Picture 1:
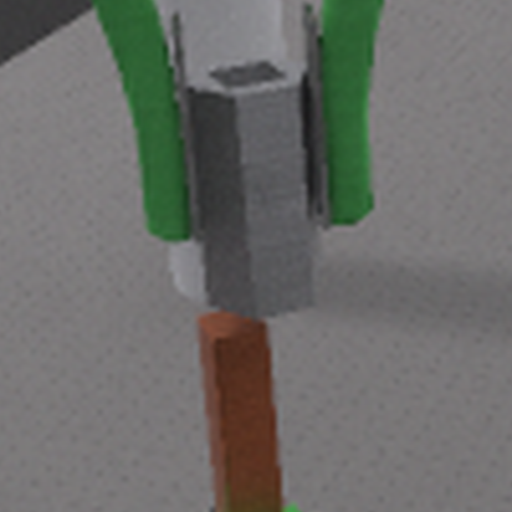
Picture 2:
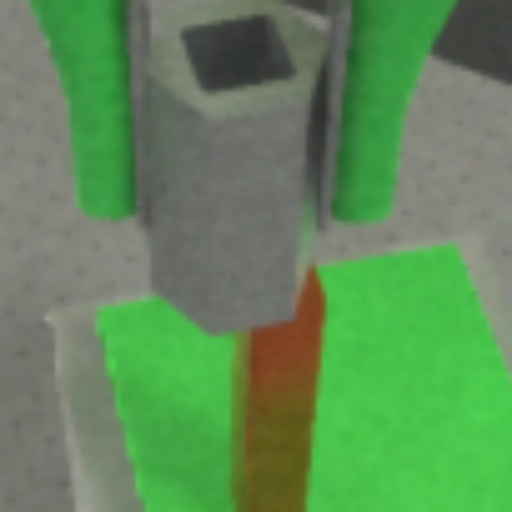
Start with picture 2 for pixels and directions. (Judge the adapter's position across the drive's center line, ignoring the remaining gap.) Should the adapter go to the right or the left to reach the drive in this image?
The right
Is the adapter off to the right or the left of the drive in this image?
The left
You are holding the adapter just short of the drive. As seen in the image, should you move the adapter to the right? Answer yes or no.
Yes
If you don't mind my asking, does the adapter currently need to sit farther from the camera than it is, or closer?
farther
